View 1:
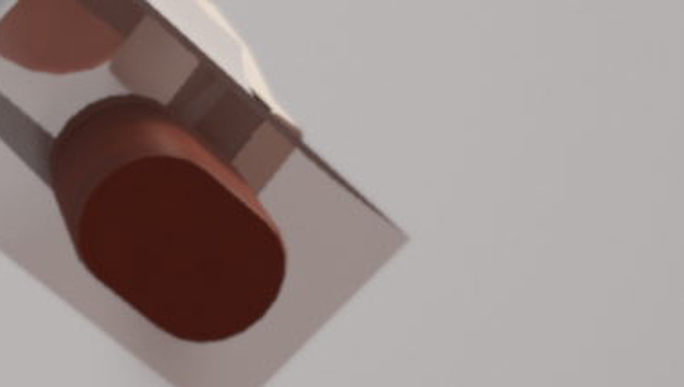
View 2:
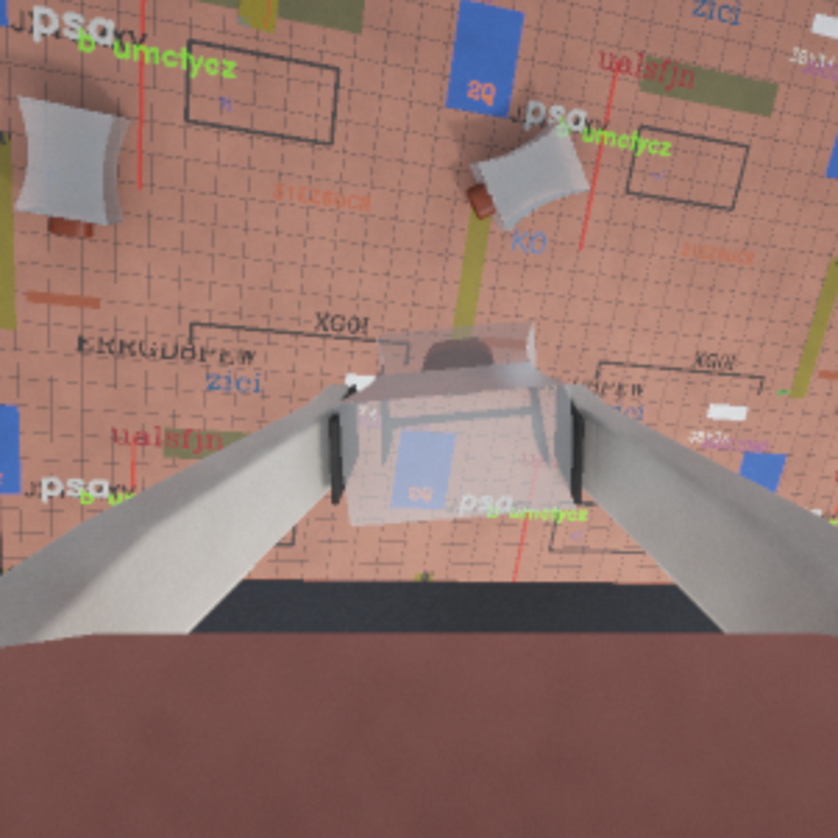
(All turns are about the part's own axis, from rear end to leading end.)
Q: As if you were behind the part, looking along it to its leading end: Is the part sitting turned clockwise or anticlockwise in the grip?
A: Anticlockwise
